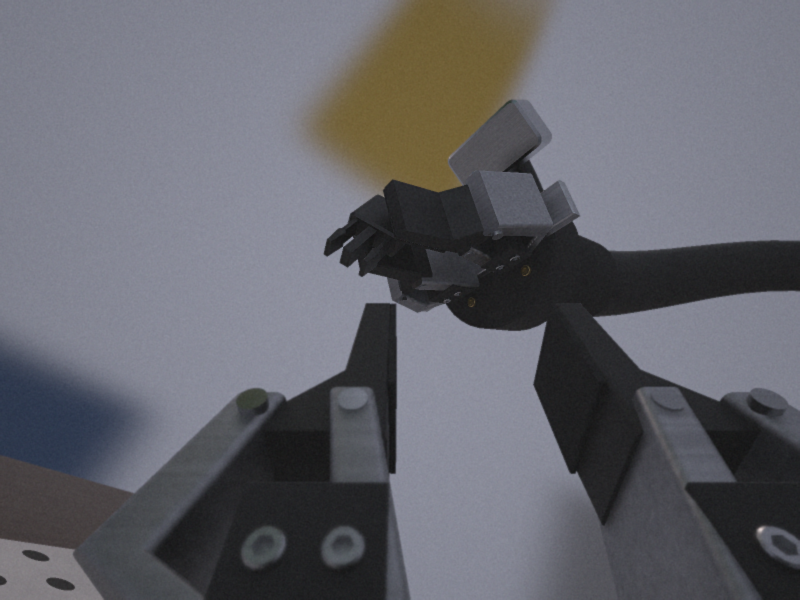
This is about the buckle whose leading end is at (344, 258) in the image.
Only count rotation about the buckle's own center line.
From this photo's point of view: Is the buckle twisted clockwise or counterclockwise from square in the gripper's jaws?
counterclockwise
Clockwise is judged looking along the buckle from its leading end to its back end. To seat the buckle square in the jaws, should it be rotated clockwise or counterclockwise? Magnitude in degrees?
clockwise, 23.8 degrees
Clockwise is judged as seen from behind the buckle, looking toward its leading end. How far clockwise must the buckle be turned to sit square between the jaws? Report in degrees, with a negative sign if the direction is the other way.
-23.8
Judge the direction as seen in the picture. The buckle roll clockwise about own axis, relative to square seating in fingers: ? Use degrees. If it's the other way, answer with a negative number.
-23.8
